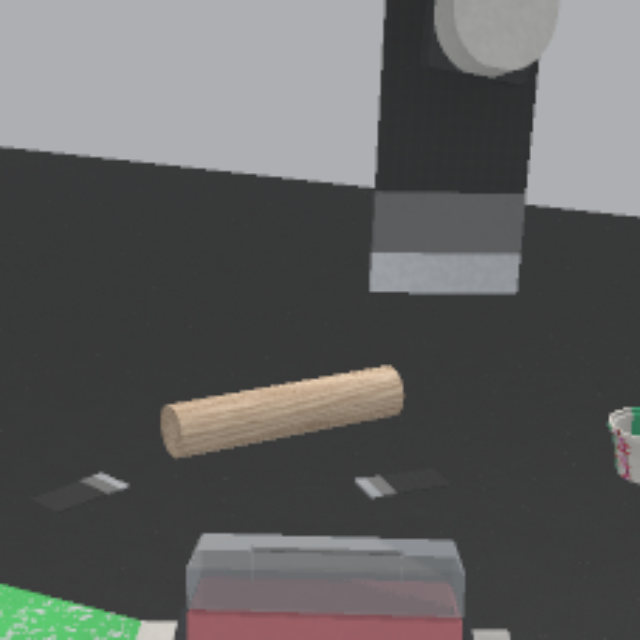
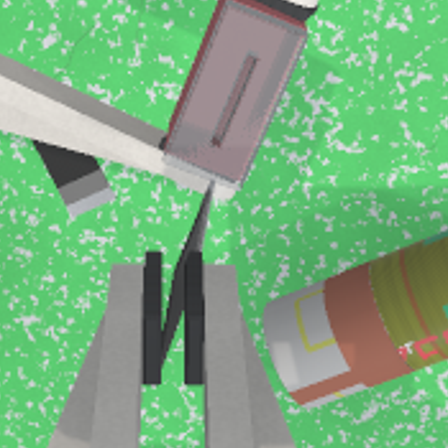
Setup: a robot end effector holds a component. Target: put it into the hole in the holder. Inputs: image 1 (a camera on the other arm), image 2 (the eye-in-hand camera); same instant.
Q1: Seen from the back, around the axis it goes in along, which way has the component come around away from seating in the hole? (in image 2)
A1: Counterclockwise

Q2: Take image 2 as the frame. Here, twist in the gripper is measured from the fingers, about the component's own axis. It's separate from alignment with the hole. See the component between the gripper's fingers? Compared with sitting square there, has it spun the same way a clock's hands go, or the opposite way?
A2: It has spun the same way as a clock's hands, by 9°.

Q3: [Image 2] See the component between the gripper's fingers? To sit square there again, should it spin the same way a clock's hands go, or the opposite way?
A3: It should spin the opposite way to a clock's hands, by 9°.

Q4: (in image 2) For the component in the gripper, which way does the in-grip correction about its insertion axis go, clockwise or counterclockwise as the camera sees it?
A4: counterclockwise

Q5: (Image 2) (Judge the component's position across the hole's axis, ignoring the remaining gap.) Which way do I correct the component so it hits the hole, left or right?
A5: right

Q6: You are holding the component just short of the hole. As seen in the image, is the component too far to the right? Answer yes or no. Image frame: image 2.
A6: No

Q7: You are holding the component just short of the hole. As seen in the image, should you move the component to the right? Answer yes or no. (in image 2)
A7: Yes

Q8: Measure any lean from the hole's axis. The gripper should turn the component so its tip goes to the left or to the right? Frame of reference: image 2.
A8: So the tip goes to the left.

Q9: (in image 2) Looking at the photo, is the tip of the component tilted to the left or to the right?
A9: To the right.

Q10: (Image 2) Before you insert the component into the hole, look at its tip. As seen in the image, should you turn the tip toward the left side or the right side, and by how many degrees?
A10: The left side, 7 degrees

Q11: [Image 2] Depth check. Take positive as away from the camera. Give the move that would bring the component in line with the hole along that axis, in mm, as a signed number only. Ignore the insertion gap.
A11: -11

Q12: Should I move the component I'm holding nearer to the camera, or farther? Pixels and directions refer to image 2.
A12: I should move it nearer.
